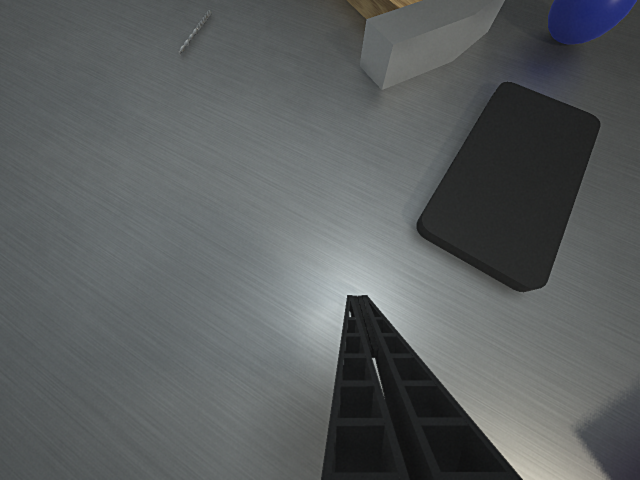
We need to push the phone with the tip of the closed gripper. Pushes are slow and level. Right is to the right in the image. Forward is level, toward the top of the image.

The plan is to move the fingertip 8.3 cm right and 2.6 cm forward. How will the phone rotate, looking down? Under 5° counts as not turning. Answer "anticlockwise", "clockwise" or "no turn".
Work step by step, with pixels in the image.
The push goes from (356, 298) to (512, 249).
In the image, it goes mostly right.
The center of mass is at (514, 170).
The push's line passes below the center of mass.
Pushing right, below the center of mass, turns it counterclockwise.
Answer: anticlockwise

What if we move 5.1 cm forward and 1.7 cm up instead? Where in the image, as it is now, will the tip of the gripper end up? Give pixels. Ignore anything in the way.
(356, 189)
